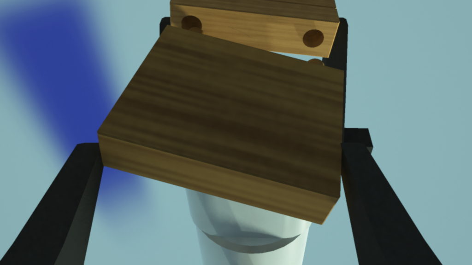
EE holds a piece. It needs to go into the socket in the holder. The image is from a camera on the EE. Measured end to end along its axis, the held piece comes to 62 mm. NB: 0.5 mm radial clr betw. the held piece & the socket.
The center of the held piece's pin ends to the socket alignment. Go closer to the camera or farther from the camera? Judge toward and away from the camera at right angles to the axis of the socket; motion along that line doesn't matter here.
Closer

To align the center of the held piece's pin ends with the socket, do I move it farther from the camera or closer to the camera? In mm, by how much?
Closer, 4.9 mm

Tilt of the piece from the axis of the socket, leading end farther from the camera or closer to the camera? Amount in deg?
Farther, 1 deg

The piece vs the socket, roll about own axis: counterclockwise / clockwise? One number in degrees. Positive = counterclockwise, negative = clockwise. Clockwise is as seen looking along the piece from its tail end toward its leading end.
-4

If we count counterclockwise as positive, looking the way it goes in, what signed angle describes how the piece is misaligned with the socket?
-4°

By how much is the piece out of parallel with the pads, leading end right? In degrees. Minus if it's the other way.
13

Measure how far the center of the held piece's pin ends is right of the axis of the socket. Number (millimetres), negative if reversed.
1.5

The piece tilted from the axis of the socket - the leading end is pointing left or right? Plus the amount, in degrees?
Right, 9 deg

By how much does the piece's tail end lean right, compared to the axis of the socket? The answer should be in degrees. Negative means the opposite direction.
-9

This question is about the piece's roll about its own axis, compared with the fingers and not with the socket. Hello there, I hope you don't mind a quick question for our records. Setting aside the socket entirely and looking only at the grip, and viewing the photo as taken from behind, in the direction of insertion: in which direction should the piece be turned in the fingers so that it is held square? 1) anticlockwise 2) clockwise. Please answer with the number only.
1

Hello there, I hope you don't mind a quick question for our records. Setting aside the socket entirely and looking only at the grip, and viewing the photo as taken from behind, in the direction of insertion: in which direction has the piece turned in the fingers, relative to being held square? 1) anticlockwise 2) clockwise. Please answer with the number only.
2

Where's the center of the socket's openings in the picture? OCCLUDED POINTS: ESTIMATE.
[252, 31]

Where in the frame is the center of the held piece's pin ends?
[255, 49]

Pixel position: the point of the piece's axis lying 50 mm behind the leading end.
[224, 148]

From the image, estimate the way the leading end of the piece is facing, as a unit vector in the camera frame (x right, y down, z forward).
[0.20, -0.70, 0.69]

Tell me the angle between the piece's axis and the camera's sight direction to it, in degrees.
34 deg

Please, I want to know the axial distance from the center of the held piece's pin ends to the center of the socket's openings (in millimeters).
4.2 mm

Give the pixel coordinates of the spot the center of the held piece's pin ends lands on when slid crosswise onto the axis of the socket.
[252, 38]

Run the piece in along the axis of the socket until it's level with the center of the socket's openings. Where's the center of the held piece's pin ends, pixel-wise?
[256, 43]
